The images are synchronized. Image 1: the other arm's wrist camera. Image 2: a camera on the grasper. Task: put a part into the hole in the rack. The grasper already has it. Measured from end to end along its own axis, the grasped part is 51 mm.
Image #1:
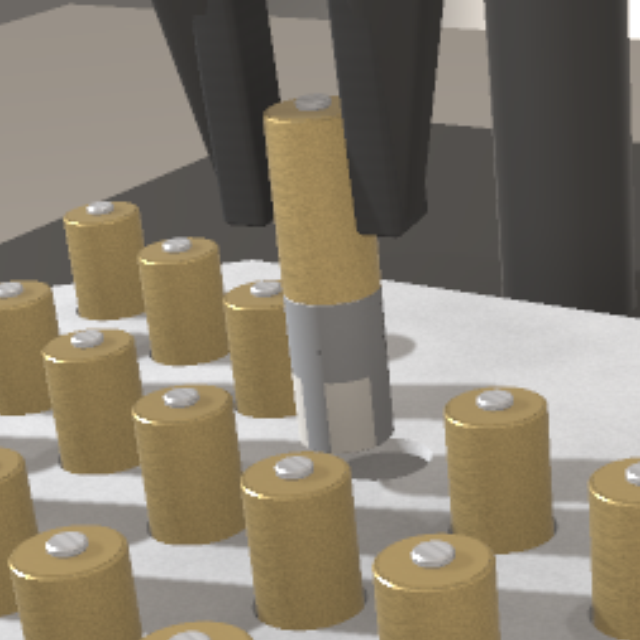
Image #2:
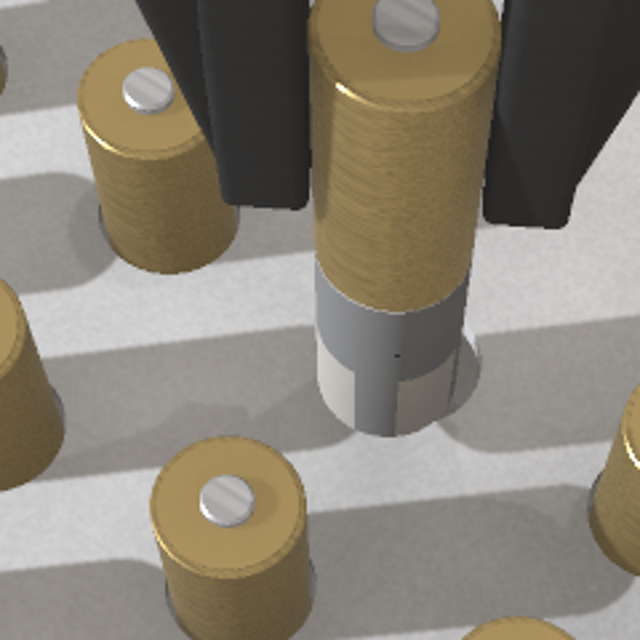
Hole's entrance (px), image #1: (381, 458)
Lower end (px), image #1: (347, 435)
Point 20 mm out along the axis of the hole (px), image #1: (370, 337)
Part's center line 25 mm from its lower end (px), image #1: (331, 278)
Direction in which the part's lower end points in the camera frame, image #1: [0.07, 0.89, 0.45]
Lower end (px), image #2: (386, 376)
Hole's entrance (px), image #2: (410, 360)
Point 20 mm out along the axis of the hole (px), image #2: (418, 252)
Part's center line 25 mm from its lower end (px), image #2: (394, 231)
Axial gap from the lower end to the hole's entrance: 6.1 mm
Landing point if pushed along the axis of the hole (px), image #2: (385, 406)
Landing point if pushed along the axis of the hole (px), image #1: (350, 472)
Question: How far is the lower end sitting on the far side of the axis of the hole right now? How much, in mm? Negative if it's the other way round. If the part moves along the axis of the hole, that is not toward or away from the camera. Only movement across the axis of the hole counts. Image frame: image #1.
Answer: -3.8
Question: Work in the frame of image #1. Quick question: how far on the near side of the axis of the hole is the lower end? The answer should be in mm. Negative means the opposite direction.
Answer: 3.8
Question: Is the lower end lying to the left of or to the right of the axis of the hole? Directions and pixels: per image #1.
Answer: Left
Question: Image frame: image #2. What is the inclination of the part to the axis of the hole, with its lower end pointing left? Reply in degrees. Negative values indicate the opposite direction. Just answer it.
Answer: 0.0
